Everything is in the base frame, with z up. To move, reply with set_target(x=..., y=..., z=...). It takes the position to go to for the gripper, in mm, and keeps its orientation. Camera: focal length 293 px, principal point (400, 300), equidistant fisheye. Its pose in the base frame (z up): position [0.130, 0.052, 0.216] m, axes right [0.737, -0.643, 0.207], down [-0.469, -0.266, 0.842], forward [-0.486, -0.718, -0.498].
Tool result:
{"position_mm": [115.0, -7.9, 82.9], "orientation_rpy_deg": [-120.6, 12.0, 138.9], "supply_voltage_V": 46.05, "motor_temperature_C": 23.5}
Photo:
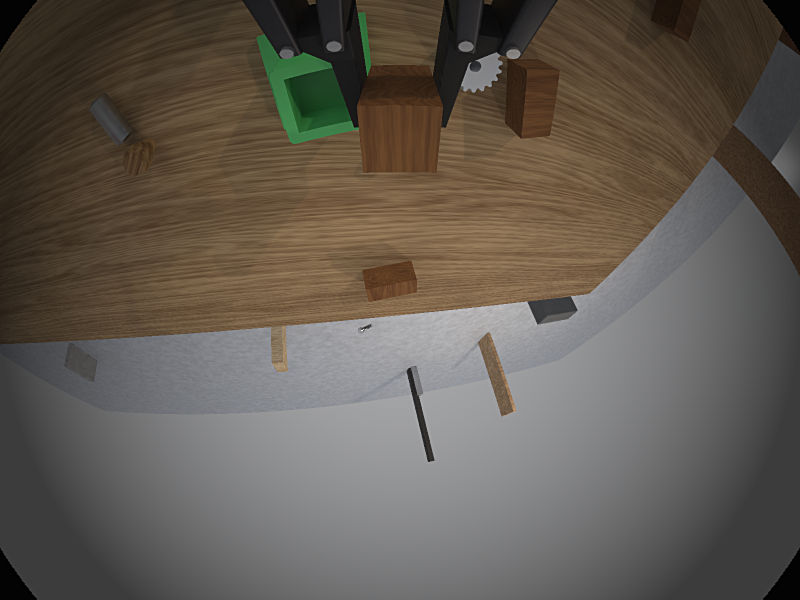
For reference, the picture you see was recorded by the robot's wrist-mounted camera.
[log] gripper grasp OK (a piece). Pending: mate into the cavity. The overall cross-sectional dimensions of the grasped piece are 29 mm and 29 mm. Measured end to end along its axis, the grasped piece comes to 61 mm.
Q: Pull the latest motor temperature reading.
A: 23.5 C
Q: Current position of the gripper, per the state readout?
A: [115.0, -7.9, 82.9]
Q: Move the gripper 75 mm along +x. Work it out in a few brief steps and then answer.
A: Now at [115.0, -7.9, 82.9]
Move by [75.0, 0.0, 0.0]
x: 115.0 + 75.0 = 190.0
y: -7.9 + 0.0 = -7.9
z: 82.9 + 0.0 = 82.9
Final answer: set_target(x=190.0, y=-7.9, z=82.9)
